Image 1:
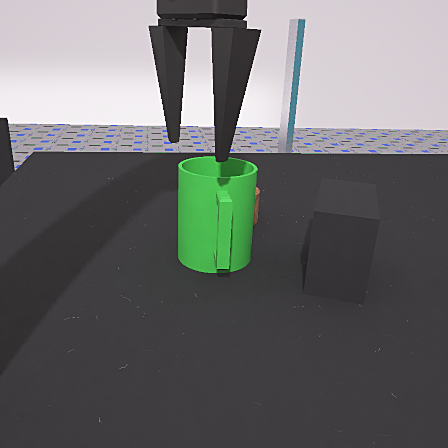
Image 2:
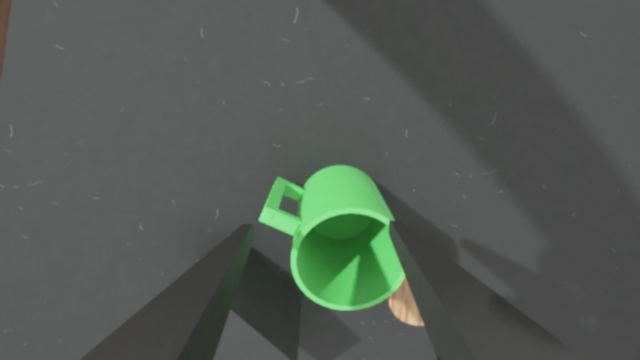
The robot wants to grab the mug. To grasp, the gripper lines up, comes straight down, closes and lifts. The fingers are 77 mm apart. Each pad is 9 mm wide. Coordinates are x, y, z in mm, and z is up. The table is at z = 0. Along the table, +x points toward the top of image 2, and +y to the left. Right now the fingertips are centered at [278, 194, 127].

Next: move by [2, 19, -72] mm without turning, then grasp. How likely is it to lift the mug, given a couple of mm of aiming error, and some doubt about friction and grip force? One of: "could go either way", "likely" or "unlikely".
unlikely

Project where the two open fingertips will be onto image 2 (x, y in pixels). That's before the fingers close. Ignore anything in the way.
[247, 185] and [344, 182]

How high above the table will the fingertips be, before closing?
54 mm
